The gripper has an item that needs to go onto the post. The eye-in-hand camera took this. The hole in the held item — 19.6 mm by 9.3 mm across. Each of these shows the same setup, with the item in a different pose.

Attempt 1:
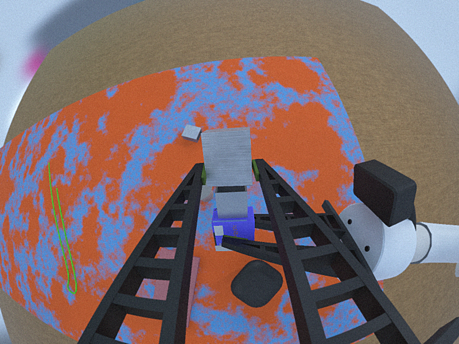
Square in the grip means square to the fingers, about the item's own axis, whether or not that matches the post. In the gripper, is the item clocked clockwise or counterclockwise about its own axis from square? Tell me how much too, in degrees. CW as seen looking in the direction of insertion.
clockwise, 7.6°

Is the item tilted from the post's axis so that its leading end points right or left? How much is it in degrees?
right, 0.5°

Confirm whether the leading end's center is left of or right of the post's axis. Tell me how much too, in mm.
0 mm

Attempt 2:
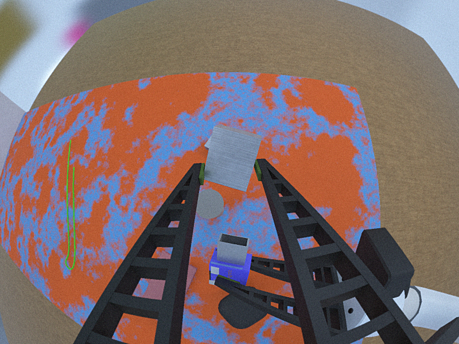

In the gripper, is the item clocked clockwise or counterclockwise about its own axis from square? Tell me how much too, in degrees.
clockwise, 11.7°

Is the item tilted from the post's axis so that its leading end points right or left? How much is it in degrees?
left, 9.2°

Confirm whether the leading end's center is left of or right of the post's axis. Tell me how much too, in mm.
left, 7 mm

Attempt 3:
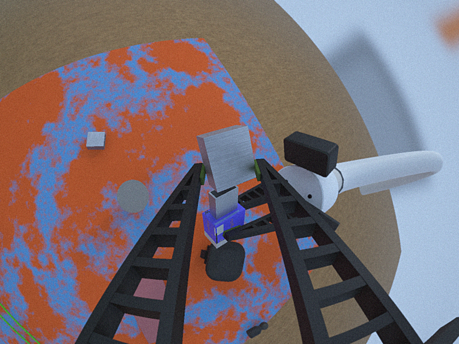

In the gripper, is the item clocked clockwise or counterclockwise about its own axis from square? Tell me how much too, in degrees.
counterclockwise, 23.7°

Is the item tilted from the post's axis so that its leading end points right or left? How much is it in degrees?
right, 12.3°

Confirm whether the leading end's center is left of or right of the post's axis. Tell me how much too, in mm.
right, 5 mm

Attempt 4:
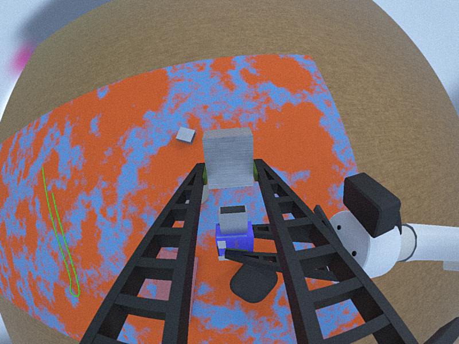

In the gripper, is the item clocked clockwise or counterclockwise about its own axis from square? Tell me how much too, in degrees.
0.0°

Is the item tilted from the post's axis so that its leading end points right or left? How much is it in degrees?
0.0°

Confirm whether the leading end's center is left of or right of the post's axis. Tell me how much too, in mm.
0 mm

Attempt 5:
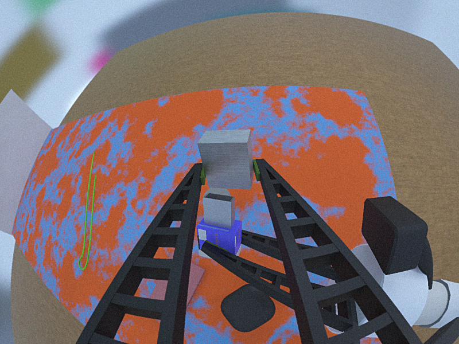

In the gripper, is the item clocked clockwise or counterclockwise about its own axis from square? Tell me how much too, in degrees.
clockwise, 14.3°

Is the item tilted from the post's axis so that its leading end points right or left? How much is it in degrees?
right, 8.2°

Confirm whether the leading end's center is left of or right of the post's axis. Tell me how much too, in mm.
right, 7 mm

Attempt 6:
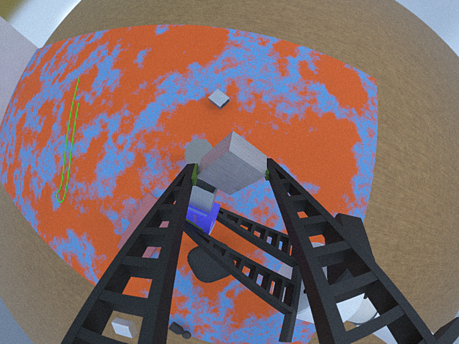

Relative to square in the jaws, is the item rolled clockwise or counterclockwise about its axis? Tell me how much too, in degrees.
clockwise, 14.3°

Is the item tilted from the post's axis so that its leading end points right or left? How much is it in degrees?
left, 26.9°

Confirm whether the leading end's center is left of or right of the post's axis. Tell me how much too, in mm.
right, 6 mm

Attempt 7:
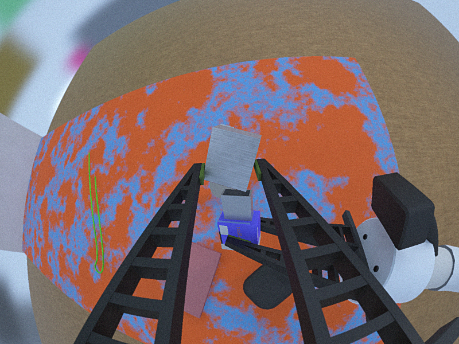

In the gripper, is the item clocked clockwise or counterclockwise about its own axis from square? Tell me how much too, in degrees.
clockwise, 13.6°

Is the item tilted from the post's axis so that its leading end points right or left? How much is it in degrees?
left, 18.5°

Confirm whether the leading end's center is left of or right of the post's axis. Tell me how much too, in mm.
left, 5 mm

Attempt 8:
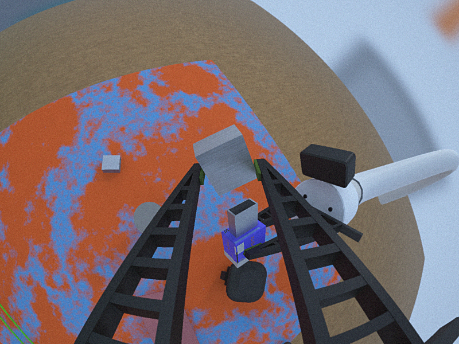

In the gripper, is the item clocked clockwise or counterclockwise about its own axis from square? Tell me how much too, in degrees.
counterclockwise, 13.0°

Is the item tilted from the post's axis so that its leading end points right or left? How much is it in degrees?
right, 15.6°

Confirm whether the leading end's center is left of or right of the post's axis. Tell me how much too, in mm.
left, 3 mm
